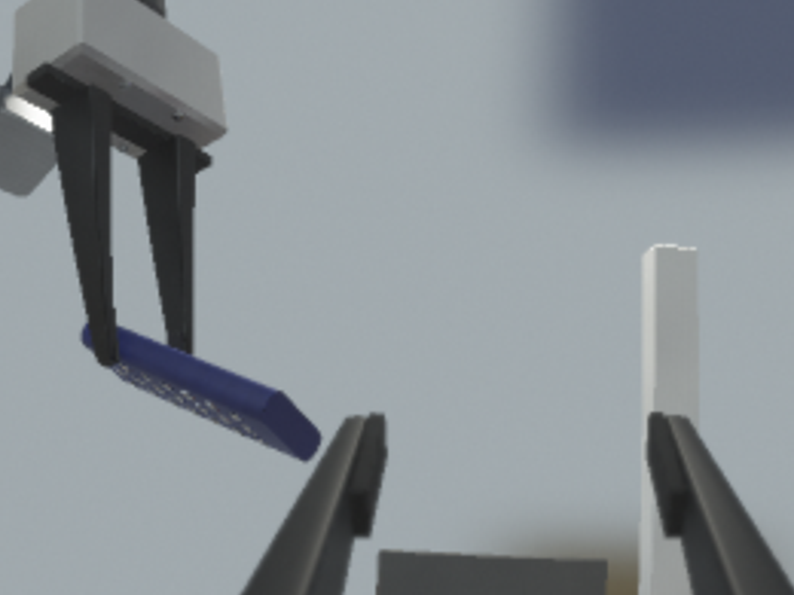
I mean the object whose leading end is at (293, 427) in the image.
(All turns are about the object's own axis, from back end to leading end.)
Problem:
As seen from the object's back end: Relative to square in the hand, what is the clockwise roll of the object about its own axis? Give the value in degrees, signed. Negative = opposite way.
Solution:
-20

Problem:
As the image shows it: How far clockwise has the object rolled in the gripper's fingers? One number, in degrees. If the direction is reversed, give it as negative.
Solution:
+20

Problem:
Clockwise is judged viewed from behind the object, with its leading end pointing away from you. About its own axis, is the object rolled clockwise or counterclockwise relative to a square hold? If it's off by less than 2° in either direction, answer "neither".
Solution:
counterclockwise
